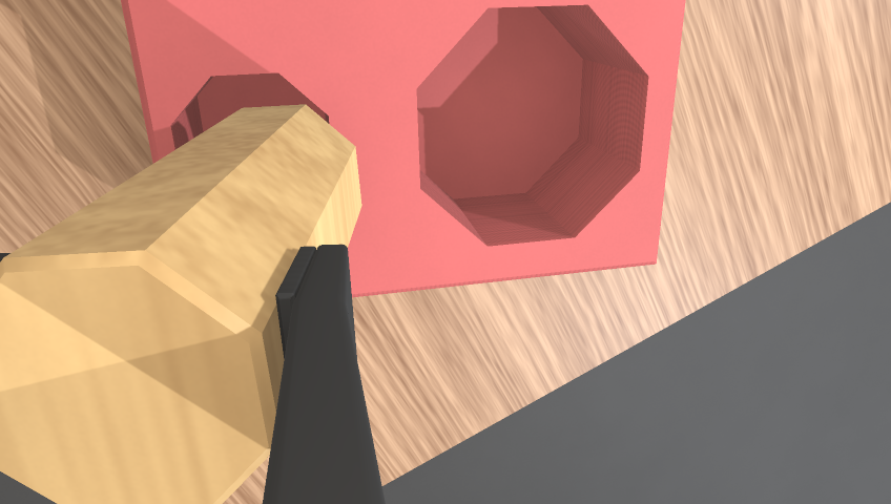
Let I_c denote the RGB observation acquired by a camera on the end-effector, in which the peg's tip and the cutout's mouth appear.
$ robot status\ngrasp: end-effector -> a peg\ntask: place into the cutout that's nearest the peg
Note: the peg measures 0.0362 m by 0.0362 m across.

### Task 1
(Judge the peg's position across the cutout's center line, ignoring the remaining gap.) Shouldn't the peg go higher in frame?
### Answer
Yes

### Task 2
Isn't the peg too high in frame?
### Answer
No

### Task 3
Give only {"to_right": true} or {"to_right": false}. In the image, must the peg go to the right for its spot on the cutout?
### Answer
{"to_right": false}

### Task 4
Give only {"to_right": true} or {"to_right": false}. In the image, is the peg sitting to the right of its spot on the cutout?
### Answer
{"to_right": true}

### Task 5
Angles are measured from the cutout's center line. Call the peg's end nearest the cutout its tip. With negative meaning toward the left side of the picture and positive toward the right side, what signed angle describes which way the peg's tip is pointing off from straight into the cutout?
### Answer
+11°

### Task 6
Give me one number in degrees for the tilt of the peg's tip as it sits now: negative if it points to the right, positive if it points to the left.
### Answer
-11°

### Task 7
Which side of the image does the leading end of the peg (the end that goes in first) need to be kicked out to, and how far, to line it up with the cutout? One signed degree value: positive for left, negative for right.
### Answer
11°
